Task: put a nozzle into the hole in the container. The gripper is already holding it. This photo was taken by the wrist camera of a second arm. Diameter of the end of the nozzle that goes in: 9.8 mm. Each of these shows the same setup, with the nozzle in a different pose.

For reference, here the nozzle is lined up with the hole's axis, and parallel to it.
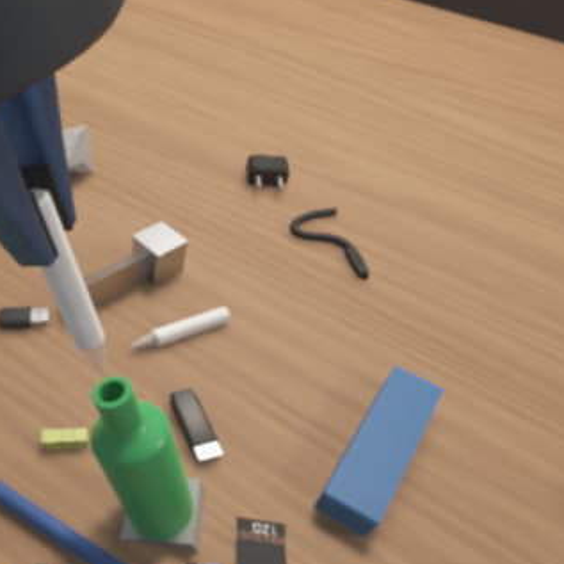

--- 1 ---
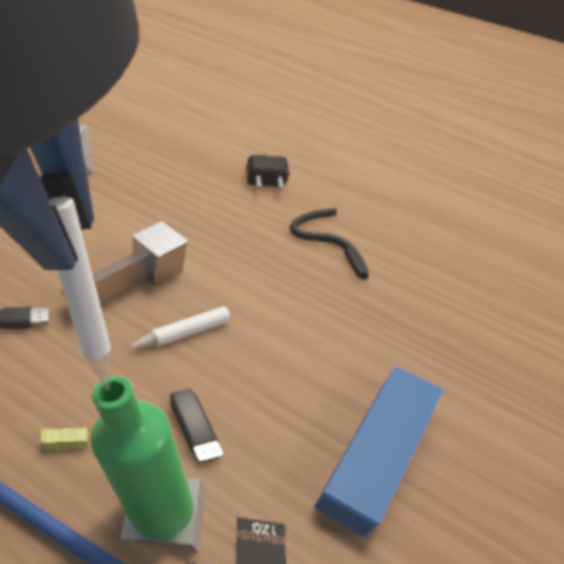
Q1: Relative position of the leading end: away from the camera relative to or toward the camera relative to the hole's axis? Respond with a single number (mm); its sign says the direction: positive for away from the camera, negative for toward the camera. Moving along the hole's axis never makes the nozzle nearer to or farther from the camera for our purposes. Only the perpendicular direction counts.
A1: +0.9
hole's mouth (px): (111, 391)

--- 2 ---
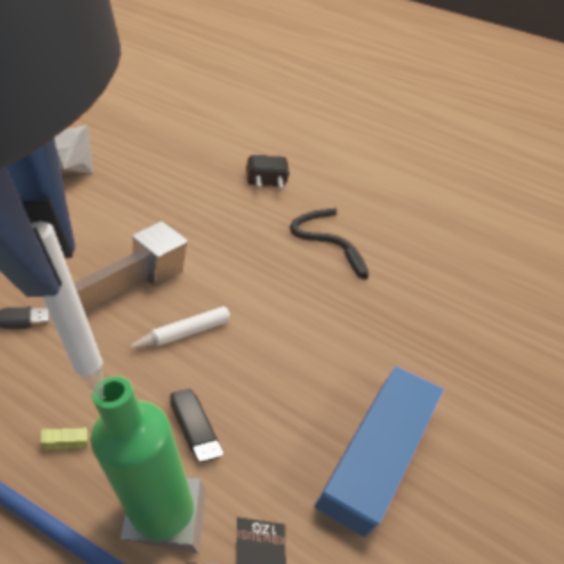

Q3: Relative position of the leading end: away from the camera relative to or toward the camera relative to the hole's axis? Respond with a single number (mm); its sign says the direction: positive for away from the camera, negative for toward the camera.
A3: -2.7
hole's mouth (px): (111, 391)
